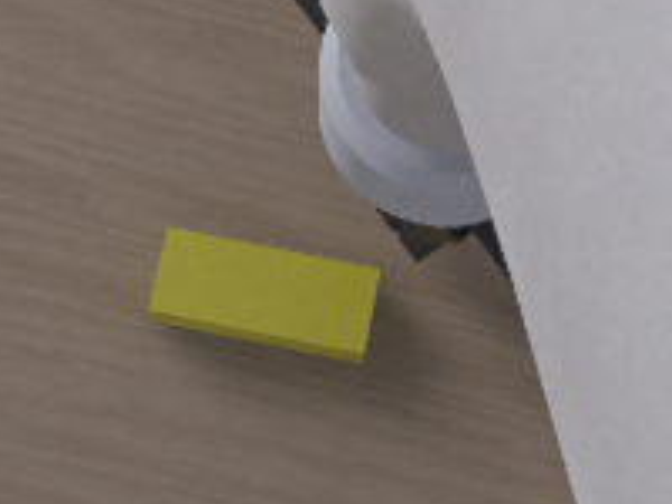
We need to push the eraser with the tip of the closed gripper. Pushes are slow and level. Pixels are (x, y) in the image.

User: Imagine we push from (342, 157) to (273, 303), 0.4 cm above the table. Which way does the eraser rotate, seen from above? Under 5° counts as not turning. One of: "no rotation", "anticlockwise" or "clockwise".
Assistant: clockwise

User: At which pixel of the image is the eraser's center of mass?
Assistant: (265, 295)

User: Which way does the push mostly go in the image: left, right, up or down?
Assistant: down
